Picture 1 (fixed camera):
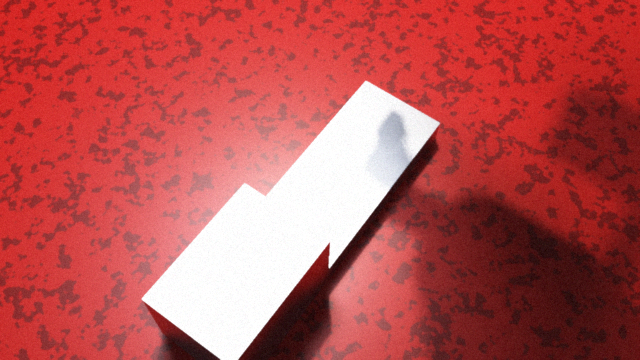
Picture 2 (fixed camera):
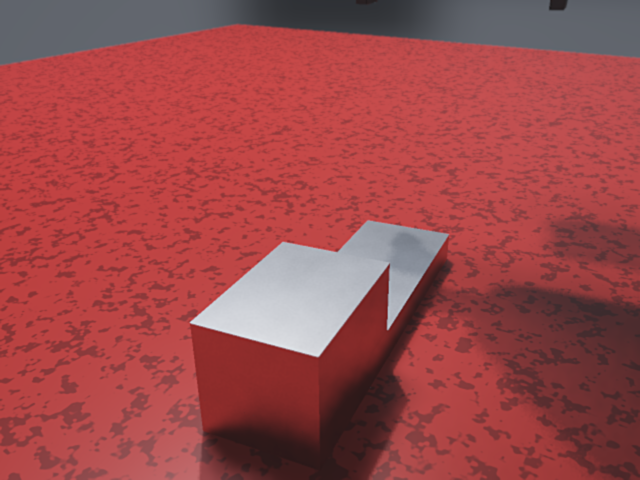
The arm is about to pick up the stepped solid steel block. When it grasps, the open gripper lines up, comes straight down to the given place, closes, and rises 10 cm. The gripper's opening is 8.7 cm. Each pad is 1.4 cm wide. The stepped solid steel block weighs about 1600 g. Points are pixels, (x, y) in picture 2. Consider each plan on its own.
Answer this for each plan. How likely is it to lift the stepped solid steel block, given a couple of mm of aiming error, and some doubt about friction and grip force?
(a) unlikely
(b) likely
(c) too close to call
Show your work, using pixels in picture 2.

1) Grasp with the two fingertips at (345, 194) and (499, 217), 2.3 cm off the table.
Way in: clear.
Between the pads: nothing. They close 10.4 cm to the side of it.
Answer: a

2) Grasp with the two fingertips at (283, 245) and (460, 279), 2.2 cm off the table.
Way in: clear.
Between the pads: nothing. They close 0.7 cm short of it.
Answer: a
